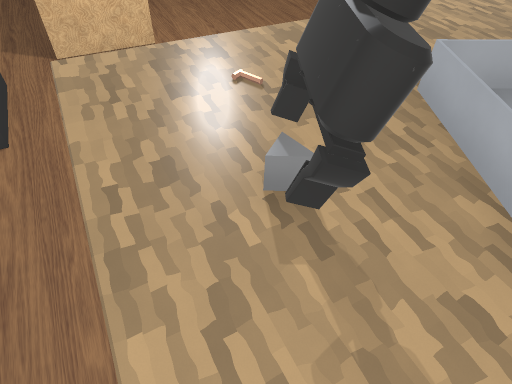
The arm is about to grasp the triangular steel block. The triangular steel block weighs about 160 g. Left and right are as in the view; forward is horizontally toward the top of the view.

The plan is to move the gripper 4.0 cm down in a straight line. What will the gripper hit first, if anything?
The table
